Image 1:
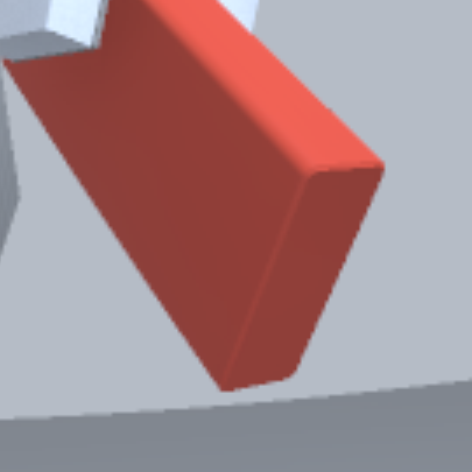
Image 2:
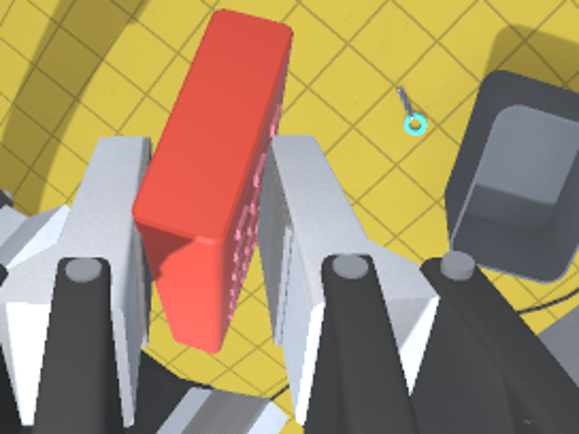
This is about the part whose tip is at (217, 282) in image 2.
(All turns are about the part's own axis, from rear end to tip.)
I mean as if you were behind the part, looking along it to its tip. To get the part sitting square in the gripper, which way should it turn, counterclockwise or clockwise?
counterclockwise
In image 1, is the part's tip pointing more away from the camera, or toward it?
toward
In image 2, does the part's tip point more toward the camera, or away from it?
away
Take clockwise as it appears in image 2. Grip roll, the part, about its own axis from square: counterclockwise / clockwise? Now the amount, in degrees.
clockwise, 20 degrees
